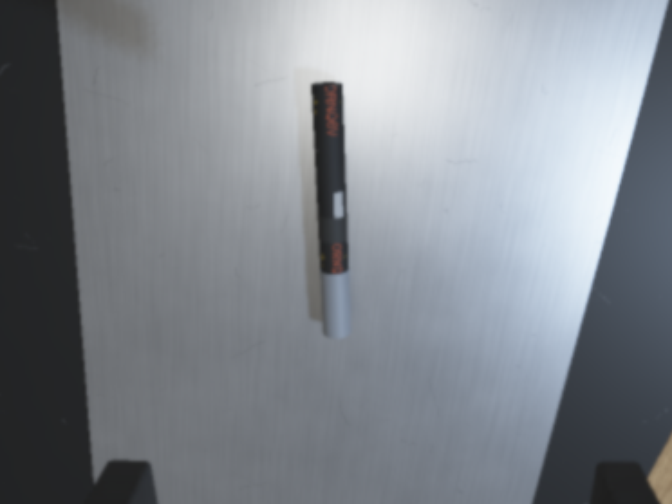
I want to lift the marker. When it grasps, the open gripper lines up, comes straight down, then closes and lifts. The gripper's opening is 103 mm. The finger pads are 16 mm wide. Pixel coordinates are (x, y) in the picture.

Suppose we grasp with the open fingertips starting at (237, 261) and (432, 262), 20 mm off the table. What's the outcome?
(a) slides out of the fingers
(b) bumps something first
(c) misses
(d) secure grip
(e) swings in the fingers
c
